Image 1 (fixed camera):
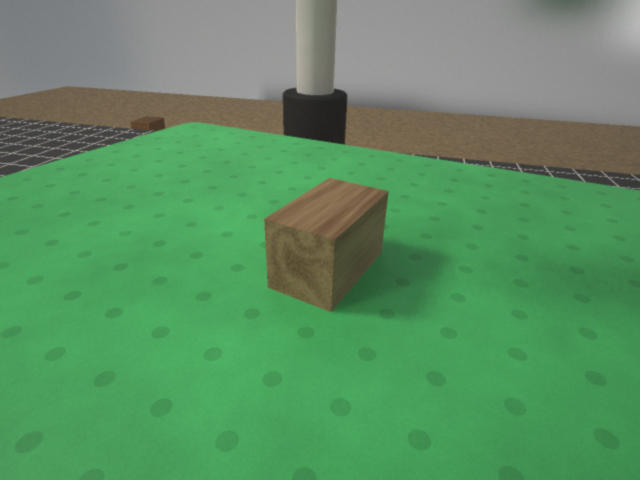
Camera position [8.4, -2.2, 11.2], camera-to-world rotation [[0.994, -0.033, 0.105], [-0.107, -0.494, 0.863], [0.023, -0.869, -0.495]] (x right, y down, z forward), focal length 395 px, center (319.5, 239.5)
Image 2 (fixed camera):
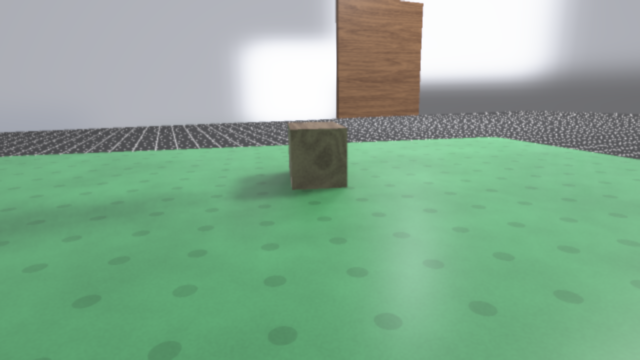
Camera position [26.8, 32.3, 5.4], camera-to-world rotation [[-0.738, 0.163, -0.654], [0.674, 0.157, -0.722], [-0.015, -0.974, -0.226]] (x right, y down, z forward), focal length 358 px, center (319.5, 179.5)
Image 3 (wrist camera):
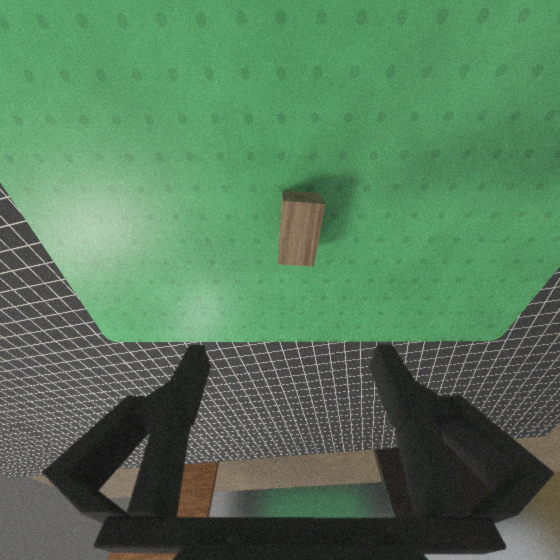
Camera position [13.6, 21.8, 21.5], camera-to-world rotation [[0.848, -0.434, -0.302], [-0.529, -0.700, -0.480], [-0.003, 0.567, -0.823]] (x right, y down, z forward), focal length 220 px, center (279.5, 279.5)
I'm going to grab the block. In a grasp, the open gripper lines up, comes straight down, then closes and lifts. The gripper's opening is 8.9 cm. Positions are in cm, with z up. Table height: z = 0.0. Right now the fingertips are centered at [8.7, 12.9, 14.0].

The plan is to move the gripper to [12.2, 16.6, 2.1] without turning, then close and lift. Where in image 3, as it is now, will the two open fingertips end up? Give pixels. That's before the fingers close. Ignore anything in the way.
[246, 200] and [351, 199]

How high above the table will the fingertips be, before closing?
2.1 cm

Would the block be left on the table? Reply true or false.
false

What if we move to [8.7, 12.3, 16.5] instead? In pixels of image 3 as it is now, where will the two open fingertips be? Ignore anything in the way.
[201, 410] and [395, 410]

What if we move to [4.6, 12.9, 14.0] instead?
[157, 378] and [305, 378]

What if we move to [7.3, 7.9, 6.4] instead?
[254, 320] and [348, 320]

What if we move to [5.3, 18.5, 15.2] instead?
[48, 336] and [260, 335]
